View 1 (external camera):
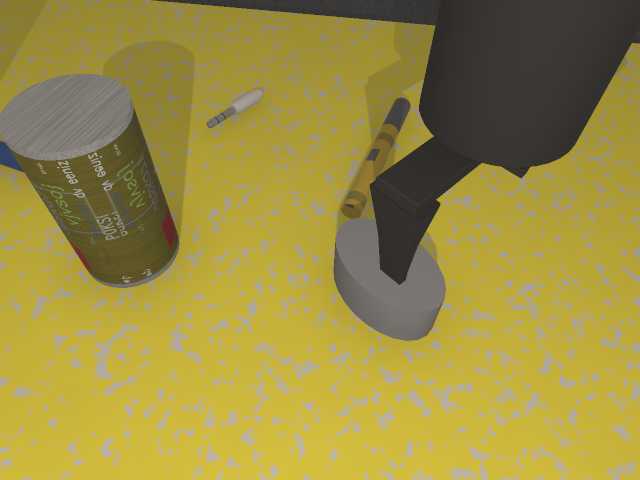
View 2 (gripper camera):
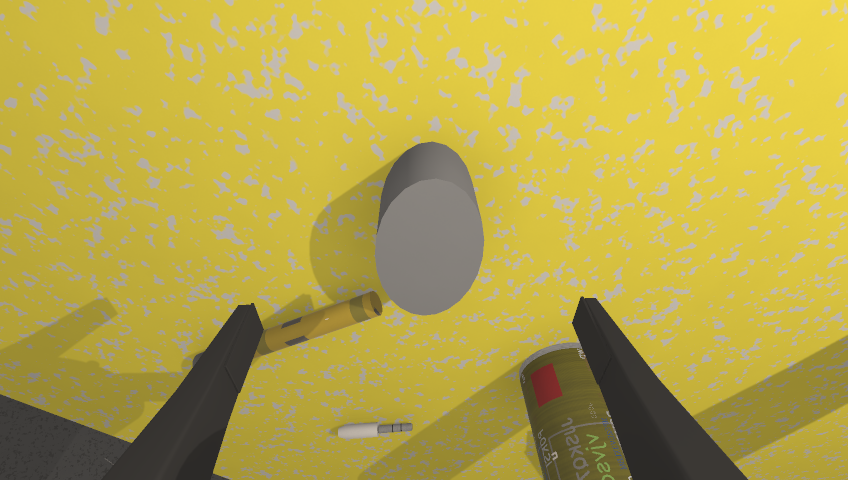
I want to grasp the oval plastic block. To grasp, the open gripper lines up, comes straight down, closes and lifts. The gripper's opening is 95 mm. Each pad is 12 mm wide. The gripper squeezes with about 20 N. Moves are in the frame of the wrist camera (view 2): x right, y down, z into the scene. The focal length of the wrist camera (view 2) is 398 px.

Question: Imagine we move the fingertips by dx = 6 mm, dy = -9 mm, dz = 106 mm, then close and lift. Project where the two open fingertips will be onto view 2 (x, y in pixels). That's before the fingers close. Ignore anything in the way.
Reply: [347, 263] and [514, 260]

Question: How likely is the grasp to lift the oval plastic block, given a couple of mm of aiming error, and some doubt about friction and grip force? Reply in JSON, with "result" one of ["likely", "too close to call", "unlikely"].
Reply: {"result": "likely"}

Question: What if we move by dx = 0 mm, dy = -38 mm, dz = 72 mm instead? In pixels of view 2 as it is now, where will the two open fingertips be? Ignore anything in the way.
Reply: [321, 207] and [519, 204]

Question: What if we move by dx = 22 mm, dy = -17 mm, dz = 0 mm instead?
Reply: [331, 260] and [647, 254]

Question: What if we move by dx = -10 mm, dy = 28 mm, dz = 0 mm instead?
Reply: [227, 409] and [544, 401]

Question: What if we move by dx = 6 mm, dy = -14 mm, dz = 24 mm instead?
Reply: [304, 265] and [568, 260]
